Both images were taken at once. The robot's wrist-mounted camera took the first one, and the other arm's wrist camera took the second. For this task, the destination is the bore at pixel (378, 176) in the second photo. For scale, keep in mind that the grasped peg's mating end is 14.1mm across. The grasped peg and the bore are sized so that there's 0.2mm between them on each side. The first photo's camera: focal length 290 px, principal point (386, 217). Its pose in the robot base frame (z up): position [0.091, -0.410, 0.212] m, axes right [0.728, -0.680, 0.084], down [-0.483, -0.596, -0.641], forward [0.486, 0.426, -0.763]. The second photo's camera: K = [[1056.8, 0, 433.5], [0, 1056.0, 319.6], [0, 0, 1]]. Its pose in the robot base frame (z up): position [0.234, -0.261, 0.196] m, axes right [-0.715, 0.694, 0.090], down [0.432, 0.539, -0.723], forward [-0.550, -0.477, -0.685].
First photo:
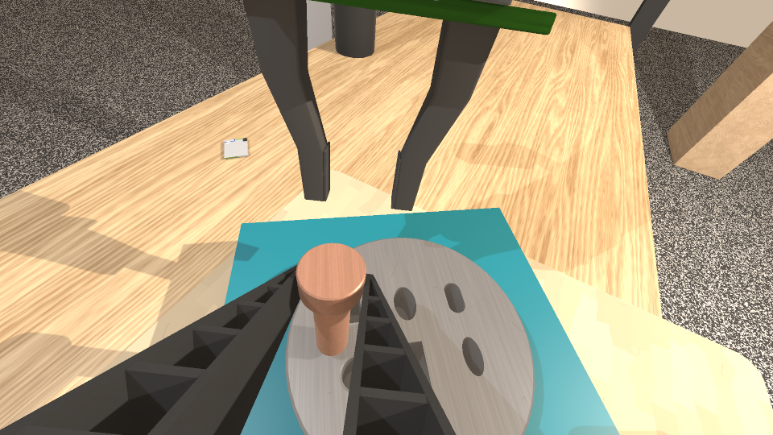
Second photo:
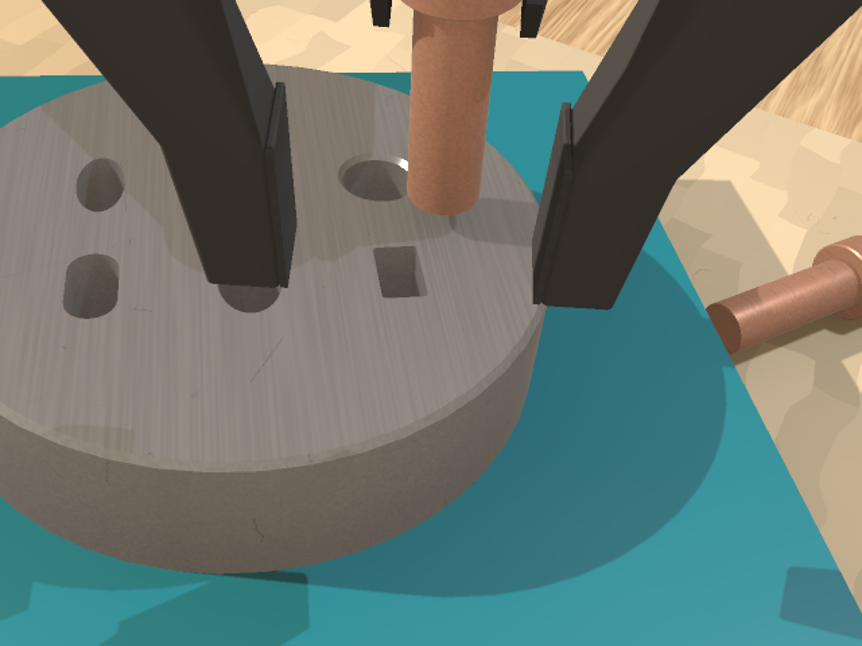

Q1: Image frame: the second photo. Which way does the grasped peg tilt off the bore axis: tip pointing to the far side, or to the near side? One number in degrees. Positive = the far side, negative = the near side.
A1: 5.6

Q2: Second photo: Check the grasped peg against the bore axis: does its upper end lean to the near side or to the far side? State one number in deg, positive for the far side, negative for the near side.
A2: -5.6
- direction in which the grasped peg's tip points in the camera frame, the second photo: [-0.05, 0.66, 0.75]
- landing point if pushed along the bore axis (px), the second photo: (440, 216)
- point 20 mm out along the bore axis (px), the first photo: (358, 361)

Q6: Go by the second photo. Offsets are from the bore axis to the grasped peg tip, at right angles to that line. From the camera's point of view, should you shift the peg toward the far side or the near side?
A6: The far side
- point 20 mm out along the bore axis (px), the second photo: (384, 91)
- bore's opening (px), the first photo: (357, 372)
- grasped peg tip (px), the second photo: (443, 190)

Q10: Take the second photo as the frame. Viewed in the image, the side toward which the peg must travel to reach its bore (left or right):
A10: Left

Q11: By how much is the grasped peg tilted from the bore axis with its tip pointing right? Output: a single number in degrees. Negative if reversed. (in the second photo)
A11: 2.2

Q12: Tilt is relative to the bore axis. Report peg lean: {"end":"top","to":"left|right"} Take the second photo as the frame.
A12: {"end":"top","to":"left"}
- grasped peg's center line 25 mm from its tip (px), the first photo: (332, 313)
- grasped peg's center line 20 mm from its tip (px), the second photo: (449, 106)
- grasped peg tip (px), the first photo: (332, 339)
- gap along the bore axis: 6 mm
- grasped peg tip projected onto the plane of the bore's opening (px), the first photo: (332, 344)

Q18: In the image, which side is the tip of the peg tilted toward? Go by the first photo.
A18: Left

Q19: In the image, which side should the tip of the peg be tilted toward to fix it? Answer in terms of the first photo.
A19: Right
